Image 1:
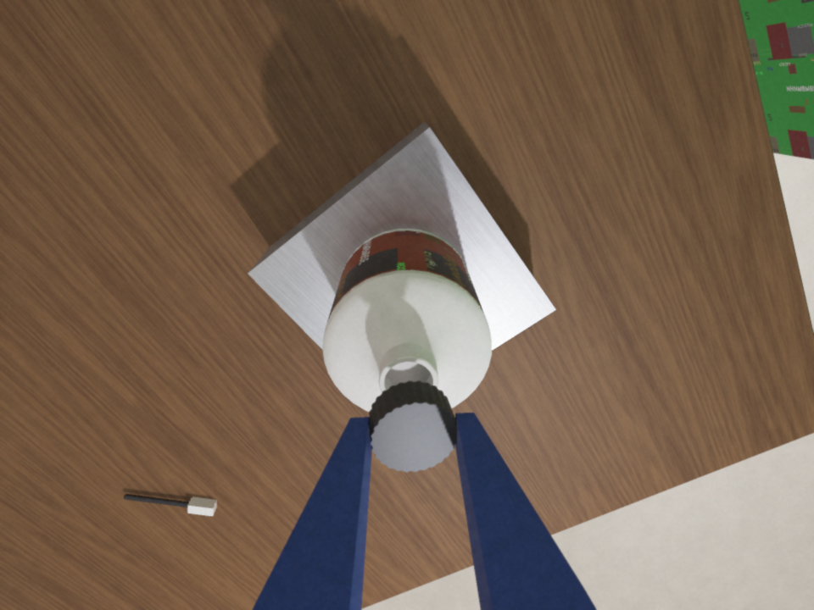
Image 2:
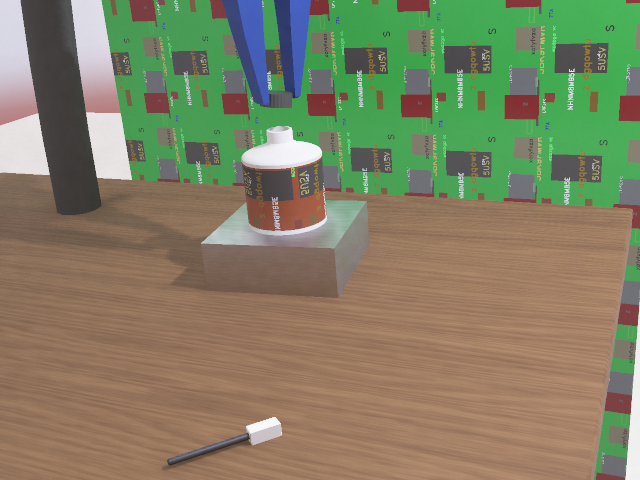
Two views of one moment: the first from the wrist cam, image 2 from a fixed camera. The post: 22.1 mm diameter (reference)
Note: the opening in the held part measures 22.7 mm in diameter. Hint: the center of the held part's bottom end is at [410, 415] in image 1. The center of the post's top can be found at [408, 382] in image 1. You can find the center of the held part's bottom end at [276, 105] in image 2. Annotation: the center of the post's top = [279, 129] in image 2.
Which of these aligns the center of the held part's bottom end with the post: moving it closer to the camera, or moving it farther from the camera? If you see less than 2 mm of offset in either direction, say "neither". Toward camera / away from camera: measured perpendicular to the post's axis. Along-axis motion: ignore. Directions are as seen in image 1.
neither
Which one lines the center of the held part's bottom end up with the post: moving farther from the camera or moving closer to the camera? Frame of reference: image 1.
Farther
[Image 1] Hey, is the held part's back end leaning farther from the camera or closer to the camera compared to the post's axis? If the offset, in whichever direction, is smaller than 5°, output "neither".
neither
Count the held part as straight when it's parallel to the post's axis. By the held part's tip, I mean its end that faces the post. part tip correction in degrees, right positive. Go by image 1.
7
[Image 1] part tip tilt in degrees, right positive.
-7
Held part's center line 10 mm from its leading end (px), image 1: [414, 436]
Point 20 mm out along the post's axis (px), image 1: [410, 418]
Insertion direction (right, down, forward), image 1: [-0.02, -0.43, 0.90]
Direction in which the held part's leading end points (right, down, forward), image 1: [-0.14, -0.43, 0.89]
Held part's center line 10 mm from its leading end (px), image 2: [276, 93]
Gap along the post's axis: 20.0 mm
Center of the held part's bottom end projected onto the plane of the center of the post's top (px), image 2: [278, 129]
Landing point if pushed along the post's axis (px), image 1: [408, 379]
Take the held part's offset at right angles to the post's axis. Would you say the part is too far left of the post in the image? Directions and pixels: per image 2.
Yes
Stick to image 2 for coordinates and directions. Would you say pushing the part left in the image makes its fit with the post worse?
Yes
